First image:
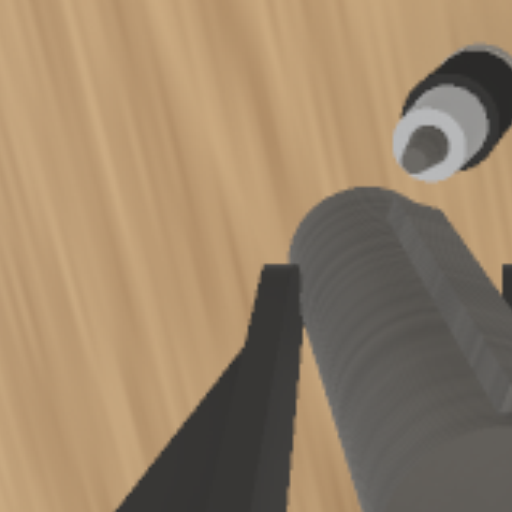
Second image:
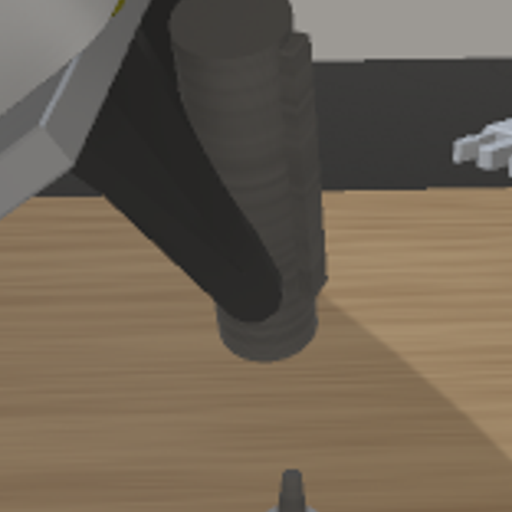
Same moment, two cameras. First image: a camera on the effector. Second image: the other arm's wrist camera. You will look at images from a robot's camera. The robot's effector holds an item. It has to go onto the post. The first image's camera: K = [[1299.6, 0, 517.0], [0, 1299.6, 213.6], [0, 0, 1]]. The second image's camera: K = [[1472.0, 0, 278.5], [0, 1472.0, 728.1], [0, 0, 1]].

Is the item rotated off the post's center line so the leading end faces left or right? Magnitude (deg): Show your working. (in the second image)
Leading end at [268, 326]
50 mm back along its center line: [237, 69]
If it were straight, that would be at [265, 4]
The difference has a component of 27.0 px left
At about 6.88 px/mm, that's 27.0 / 6.88 = 3.9 mm
Its rear end leans asin(3.9 / 50) = 4° that way, so its leading end points right
Answer: 4 degrees right

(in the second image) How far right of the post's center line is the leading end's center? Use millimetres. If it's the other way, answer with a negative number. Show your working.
Leading end at [268, 326], post at [292, 473]
Gap along the axis ≈ 27.9 mm
Pushed straight on, it lands at [269, 474]
Its miss has a component of 22.5 px left
Scale that way ≈ 5.5 px/mm
Offset = 22.5 / 5.5 = 4.1 mm
Answer: -4.1

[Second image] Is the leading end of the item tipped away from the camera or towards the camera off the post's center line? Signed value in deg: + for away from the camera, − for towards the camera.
24

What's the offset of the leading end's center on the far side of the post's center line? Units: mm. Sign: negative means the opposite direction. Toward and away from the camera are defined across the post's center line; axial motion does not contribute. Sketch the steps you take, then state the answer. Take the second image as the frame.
The second image: leading end at [268, 326], post at [292, 473]
The first image: leading end at [364, 258], post at [413, 161]
Let g be the gap along the axis, d the offset away from the second image's camera, and s the offset to the right in the second image
s ≈ -4.1 mm
In the second image it looks 24.7 mm out along the axis: 0.89 g + 0.45 d = 24.7
In the first image it looks 3.4 mm across the axis (right is positive): -0.65 d - 0.76 s = 3.4
Solving: g = 28.0 mm, d = -0.4 mm
Answer: -0.4
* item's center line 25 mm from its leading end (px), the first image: [406, 347]
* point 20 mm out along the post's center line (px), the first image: [373, 203]
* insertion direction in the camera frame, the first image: [0.16, -0.28, 0.95]
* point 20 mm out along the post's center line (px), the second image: [292, 369]
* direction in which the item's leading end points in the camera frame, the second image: [0.08, 0.48, 0.87]
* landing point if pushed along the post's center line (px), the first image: [421, 191]
